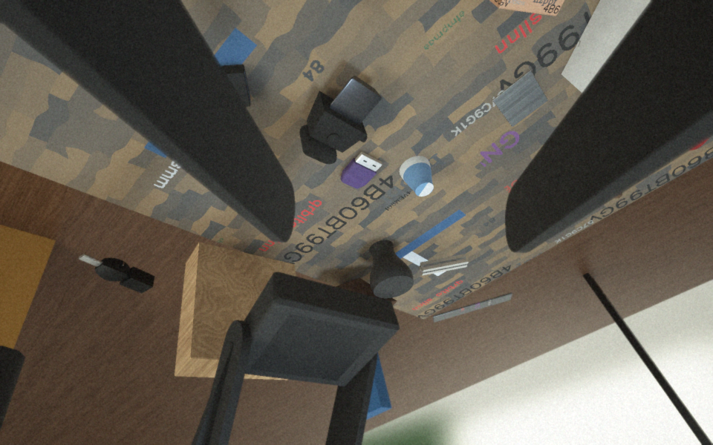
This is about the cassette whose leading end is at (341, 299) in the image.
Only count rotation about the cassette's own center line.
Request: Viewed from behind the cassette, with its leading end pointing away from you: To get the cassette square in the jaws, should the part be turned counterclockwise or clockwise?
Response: Clockwise
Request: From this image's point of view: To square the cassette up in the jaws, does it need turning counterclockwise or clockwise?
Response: Counterclockwise
